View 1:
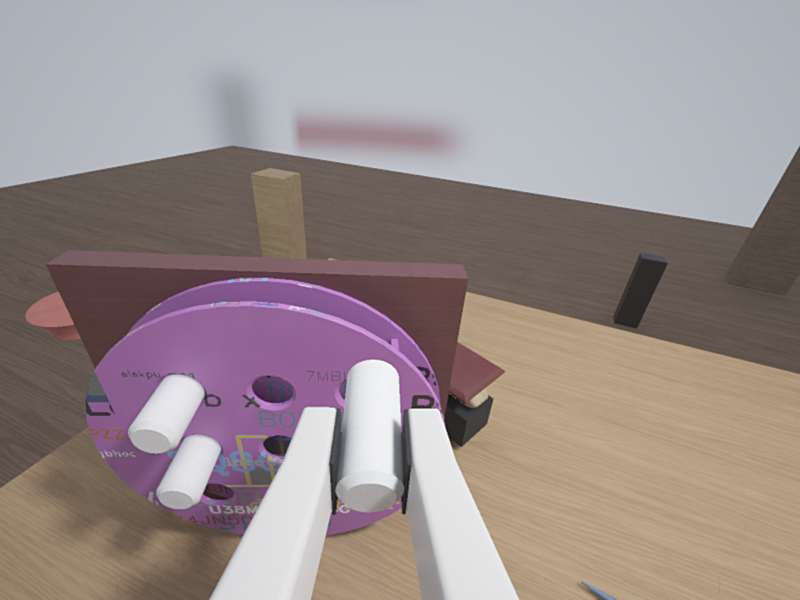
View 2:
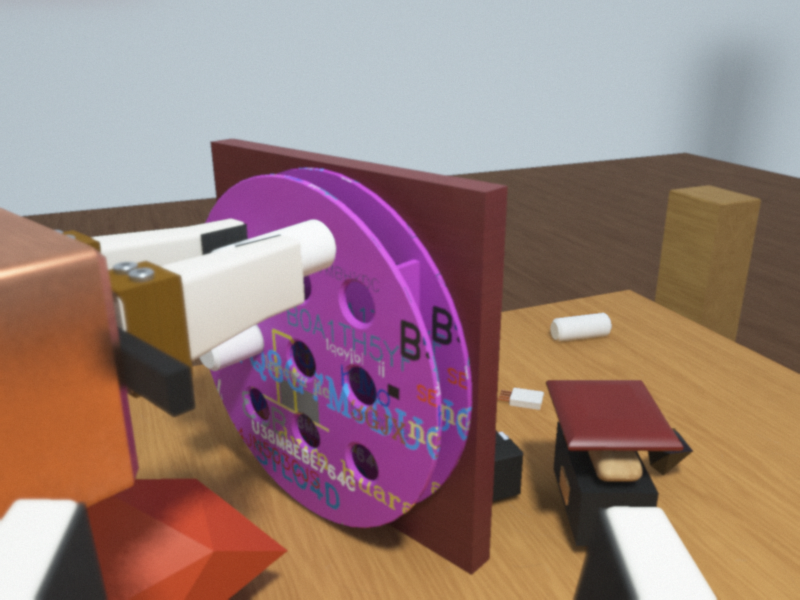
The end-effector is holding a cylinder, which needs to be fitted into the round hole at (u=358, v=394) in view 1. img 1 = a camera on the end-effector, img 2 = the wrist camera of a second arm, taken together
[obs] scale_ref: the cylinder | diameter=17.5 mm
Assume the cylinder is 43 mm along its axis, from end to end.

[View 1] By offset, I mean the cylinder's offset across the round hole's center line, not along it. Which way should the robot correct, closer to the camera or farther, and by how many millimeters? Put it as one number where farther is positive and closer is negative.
+31.1 mm
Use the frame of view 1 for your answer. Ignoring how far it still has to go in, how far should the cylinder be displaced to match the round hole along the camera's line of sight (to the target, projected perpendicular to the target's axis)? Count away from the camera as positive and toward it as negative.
+31.1 mm
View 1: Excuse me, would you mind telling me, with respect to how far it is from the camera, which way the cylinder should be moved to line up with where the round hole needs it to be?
Farther from the camera
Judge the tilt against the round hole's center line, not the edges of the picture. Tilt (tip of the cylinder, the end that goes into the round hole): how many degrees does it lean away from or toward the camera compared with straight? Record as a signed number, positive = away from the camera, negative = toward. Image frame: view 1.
-2°
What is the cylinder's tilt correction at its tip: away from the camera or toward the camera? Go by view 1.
The tip needs 2° away from the camera.
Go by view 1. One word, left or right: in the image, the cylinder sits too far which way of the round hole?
right
